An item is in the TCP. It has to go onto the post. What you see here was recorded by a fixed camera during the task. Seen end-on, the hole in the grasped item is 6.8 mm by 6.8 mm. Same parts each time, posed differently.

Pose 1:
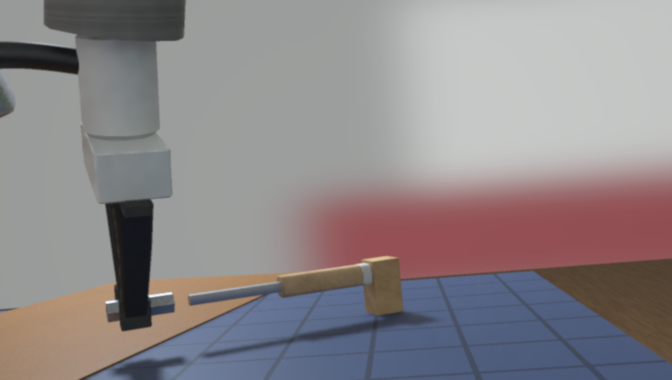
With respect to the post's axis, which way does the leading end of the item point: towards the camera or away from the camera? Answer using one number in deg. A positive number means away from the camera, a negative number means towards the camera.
0

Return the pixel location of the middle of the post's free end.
[188, 300]

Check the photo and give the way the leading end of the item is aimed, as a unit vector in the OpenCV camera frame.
[0.91, -0.08, 0.40]

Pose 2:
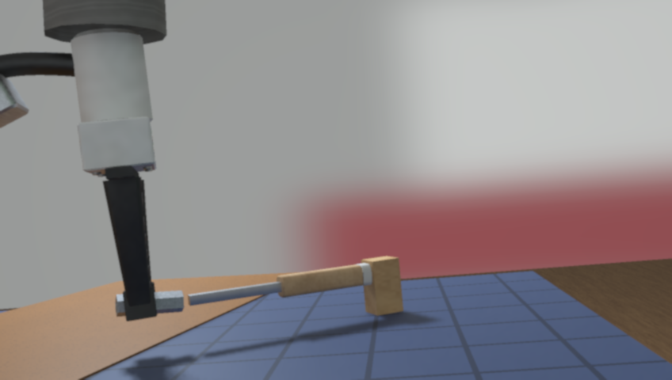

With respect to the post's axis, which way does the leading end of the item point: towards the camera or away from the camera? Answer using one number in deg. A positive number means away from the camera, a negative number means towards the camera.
+1

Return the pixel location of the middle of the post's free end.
[188, 300]

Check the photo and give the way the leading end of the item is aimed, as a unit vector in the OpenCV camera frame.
[0.91, 0.00, 0.41]

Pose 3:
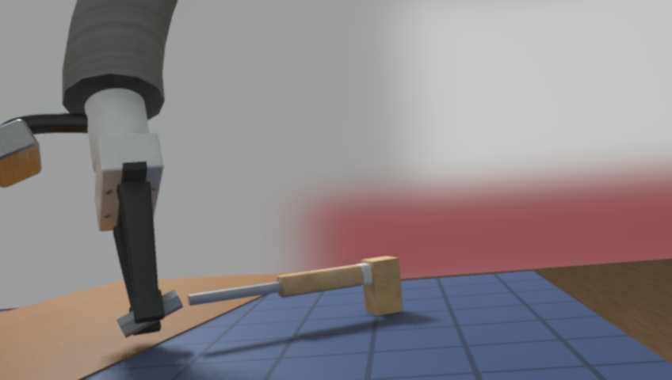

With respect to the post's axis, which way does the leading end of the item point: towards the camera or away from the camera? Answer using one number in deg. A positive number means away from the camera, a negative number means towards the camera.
-6

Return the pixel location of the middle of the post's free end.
[188, 300]

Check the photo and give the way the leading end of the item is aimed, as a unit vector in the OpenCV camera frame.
[0.84, -0.44, 0.33]
